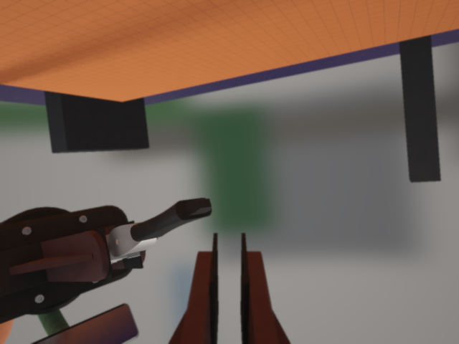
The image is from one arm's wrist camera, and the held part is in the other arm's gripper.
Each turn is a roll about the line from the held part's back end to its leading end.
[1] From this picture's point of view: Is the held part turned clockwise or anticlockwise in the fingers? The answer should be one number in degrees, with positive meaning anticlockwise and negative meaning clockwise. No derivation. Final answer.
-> -4.0
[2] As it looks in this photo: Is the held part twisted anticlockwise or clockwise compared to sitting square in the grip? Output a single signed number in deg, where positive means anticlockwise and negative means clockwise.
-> -4.0
